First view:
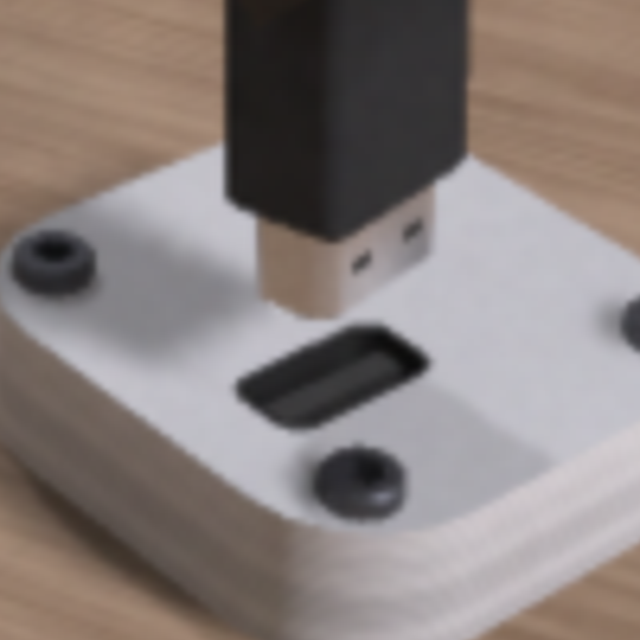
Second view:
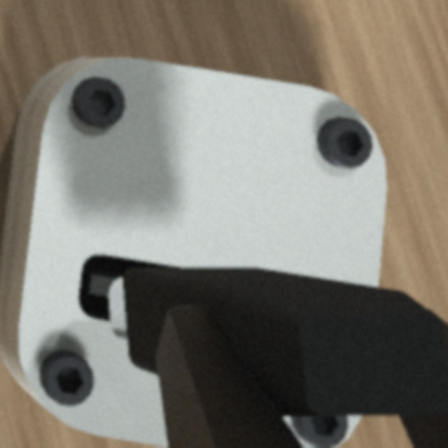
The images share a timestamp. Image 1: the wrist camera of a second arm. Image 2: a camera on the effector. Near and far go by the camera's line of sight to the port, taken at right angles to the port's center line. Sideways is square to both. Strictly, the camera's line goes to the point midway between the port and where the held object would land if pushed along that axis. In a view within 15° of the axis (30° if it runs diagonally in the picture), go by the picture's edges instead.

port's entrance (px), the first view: (333, 375)
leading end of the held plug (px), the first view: (345, 273)
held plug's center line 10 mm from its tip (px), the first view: (347, 126)
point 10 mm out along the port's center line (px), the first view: (346, 237)
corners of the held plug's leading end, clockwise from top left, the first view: (243, 296), (364, 220), (445, 249), (325, 329)
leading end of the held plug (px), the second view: (169, 309)
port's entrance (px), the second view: (139, 293)
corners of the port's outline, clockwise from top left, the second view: (83, 250), (201, 270), (195, 335), (75, 316)
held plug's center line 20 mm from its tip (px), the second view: (271, 336)
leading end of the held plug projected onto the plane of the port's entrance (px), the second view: (140, 294)
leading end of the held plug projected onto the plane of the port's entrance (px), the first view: (336, 375)

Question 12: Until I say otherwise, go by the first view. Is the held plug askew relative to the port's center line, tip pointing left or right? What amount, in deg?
4° right

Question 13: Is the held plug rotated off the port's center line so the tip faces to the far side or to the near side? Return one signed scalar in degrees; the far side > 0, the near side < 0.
-4

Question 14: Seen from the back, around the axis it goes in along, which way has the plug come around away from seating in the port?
Counterclockwise

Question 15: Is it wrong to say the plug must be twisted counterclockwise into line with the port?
Yes
